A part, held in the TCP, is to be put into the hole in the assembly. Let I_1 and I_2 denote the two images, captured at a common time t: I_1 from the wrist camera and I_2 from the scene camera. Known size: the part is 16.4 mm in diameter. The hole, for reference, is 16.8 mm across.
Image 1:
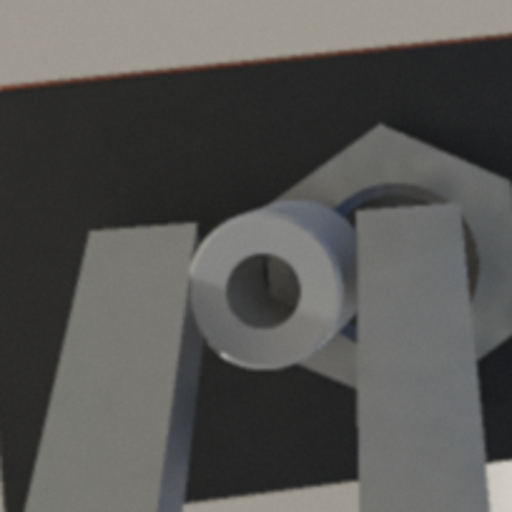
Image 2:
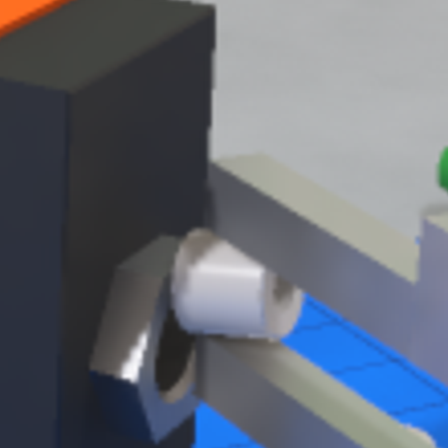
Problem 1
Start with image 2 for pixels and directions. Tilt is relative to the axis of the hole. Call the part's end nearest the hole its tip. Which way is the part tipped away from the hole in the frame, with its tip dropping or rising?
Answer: dropping
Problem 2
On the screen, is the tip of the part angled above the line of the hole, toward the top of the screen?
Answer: No
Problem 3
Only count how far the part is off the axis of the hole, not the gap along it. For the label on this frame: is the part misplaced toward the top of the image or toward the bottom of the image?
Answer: Top
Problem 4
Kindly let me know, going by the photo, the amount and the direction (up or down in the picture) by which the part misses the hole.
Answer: Up, 10.5 mm
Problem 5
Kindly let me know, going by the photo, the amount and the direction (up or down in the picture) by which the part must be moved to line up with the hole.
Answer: Down, 10.5 mm
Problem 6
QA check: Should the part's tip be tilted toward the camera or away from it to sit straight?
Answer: The tip should be tilted 4° toward the camera.
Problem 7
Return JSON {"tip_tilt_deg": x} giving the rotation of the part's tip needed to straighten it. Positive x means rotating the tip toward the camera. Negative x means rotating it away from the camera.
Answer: {"tip_tilt_deg": 4}
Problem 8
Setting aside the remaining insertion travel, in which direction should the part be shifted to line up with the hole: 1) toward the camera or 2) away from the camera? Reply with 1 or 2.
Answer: 2
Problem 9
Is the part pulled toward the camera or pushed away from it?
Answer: pulled
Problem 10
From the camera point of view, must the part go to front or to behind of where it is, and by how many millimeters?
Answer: To behind, 3.9 mm
